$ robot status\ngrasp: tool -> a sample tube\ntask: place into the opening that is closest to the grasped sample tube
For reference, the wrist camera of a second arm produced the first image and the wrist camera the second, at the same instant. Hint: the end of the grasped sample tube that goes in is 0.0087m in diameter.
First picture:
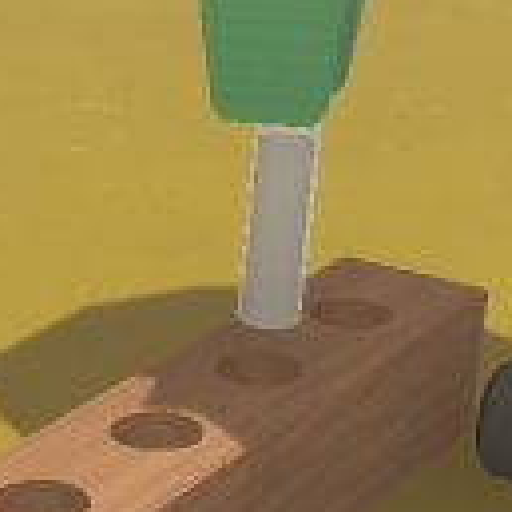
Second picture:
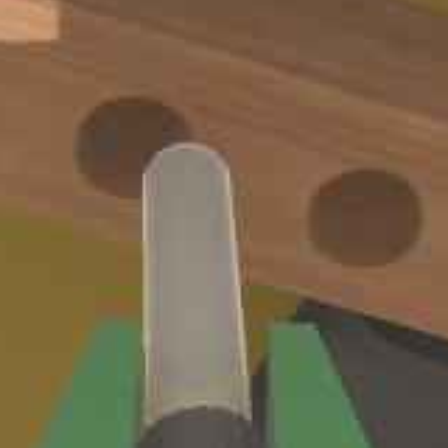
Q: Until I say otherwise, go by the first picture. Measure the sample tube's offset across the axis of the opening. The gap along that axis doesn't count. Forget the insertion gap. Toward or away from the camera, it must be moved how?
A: Toward the camera

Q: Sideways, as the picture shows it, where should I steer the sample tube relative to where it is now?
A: Further left

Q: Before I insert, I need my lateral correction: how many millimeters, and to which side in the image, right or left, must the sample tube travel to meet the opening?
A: 0.7 mm, left

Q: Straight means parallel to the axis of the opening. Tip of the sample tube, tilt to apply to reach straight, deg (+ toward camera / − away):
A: -3°

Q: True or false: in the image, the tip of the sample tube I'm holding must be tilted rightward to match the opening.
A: True
